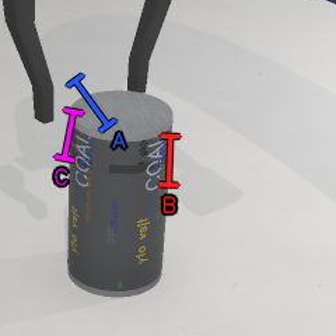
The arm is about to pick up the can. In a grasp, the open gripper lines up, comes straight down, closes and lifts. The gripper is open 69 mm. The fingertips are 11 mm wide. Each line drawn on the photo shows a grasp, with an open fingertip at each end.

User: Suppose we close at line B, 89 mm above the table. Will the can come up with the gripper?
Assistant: No.
